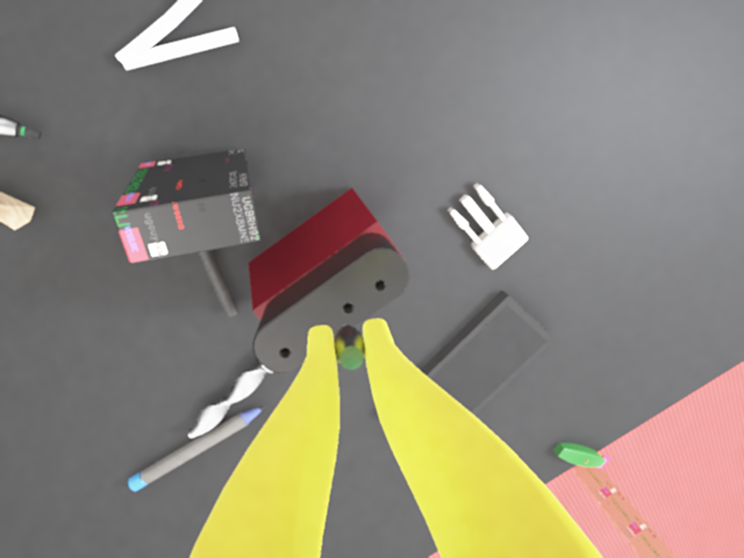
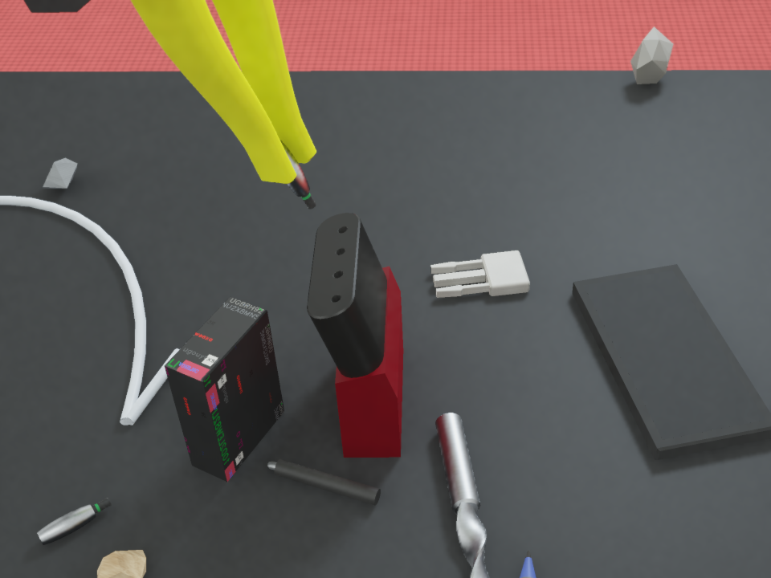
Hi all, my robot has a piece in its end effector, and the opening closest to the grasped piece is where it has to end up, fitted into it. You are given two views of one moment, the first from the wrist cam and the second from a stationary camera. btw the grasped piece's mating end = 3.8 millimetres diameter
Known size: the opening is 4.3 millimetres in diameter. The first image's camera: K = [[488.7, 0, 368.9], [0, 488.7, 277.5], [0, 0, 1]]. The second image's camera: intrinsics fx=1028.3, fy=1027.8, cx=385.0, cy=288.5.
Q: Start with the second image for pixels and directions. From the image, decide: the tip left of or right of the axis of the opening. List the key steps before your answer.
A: Tip at (312, 206), opening at (340, 251)
Gap along the axis ≈ 26.7 mm
Pushed straight in, it lands at (335, 253)
Its miss has a component of 5.5 px left
Scale that way ≈ 2.35 px/mm
Offset = 5.5 / 2.35 = 2.3 mm
Answer: left
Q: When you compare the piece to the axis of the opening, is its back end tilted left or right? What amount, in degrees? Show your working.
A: Tip at (312, 206)
10 mm back along its center line: (300, 187)
If it were straight, that would be at (303, 187)
The difference has a component of 2.1 px left
At about 2.47 px/mm, that's 2.1 / 2.47 = 0.9 mm
Its back end leans asin(0.9 / 10) = 5° that way, so its tip points right
Answer: 5 degrees left
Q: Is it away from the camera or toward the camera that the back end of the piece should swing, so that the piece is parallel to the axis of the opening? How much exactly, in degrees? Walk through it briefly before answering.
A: Tip at (312, 206)
10 mm back along its center line: (300, 187)
If it were straight, that would be at (303, 187)
The difference has a component of 1.3 px away from the camera
At about 1.33 px/mm, that's 1.3 / 1.33 = 1.0 mm
Its back end leans asin(1.0 / 10) = 6° that way, so its tip points toward the camera
Answer: 6 degrees toward
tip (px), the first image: (347, 329)
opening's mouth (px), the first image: (348, 308)
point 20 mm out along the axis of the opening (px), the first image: (351, 326)
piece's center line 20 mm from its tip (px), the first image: (349, 345)
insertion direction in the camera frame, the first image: [-0.09, -0.24, 0.97]
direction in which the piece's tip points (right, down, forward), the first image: [-0.08, -0.12, 0.99]
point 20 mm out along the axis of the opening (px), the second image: (323, 216)
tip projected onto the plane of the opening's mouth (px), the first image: (343, 304)
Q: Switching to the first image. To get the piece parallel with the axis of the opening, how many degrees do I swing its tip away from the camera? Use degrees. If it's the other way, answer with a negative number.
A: -7
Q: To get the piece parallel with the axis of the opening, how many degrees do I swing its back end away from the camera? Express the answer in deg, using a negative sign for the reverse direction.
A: +7
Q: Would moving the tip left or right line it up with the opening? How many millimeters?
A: 1.5 mm right
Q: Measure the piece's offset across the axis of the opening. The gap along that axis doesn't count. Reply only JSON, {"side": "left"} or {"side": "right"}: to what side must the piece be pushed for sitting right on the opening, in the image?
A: {"side": "right"}
